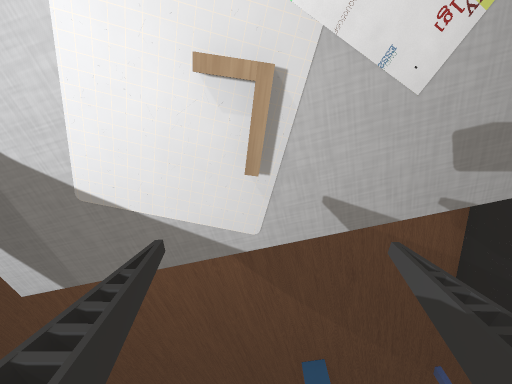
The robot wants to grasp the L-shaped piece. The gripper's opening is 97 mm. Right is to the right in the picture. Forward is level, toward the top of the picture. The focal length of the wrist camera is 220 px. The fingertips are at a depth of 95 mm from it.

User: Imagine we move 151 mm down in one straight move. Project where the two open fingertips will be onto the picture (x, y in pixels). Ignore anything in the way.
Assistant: [218, 150] and [310, 151]

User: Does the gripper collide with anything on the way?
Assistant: No
